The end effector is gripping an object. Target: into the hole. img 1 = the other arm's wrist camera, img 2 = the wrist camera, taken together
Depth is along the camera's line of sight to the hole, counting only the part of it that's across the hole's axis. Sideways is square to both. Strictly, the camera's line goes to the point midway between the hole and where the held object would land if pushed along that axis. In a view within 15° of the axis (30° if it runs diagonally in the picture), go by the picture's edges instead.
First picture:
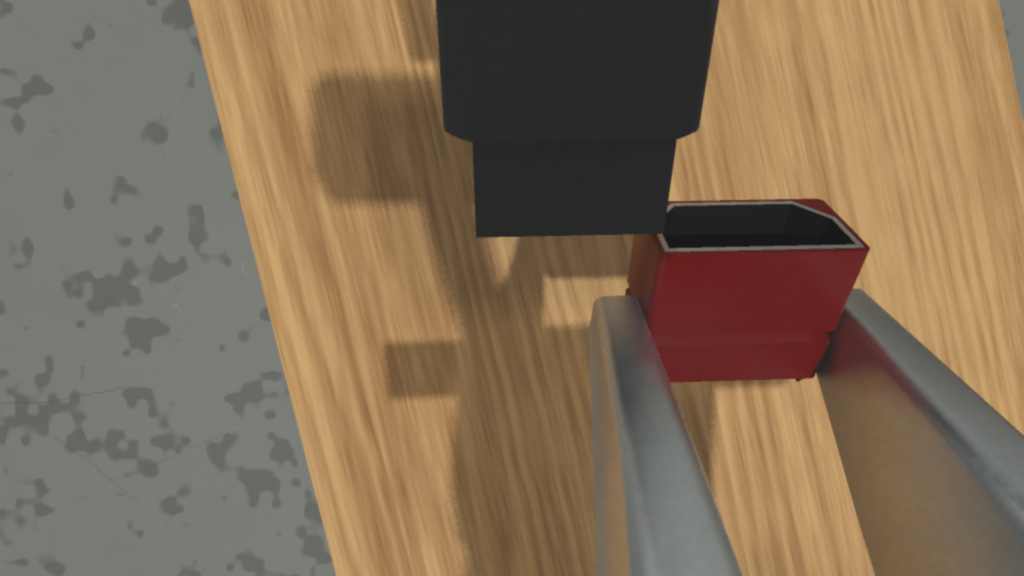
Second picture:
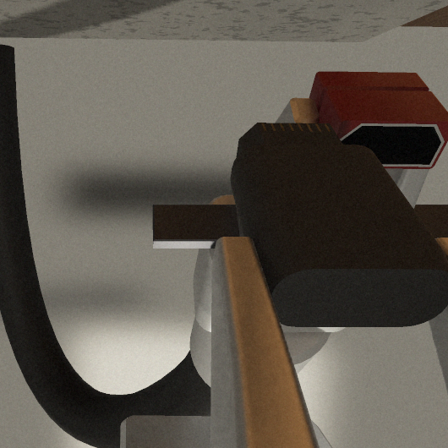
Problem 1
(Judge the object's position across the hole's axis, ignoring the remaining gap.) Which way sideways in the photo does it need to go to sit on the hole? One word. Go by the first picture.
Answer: right
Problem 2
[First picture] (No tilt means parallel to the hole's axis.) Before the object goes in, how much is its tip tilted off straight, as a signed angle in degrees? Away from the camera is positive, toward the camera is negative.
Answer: -6°
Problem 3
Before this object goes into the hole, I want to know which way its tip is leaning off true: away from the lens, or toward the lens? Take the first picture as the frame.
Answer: Toward the lens
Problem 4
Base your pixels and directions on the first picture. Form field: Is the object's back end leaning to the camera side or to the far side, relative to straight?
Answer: The back end leans 6° to the far side.
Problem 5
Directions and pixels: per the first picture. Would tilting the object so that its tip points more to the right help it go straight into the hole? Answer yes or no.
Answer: no
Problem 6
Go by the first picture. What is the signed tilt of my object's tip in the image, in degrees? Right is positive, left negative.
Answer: 2°
